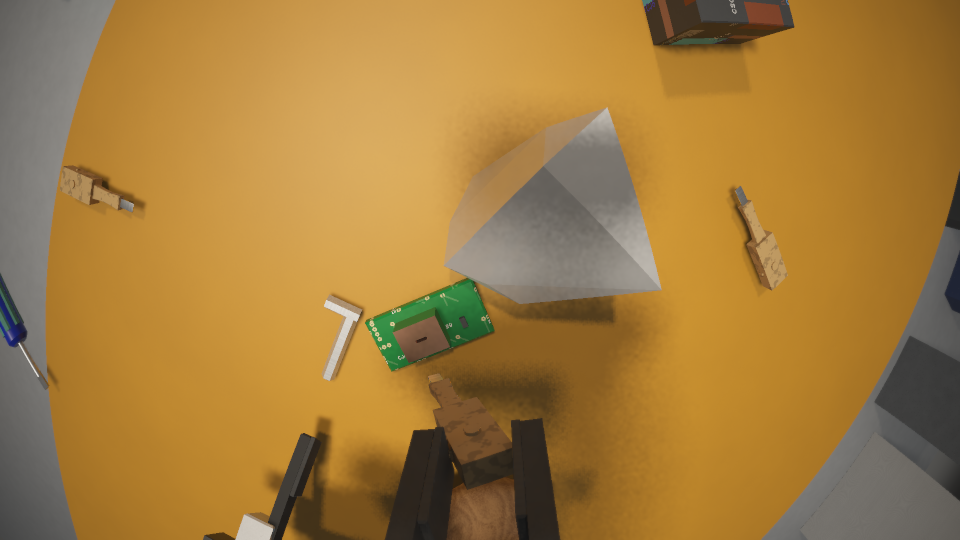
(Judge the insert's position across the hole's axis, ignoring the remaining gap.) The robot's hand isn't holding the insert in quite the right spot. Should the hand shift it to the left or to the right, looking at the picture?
It should shift it to the left.
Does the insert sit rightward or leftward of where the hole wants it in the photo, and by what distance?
Rightward, 5.9 mm
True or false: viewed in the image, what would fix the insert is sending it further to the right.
False
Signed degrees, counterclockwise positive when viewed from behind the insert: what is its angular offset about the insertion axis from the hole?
-14
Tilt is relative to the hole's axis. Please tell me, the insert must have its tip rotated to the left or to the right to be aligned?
To the right.
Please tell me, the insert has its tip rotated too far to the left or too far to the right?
Too far to the left.
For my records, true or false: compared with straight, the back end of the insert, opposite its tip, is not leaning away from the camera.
True
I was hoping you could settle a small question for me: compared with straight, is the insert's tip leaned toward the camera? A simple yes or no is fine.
No
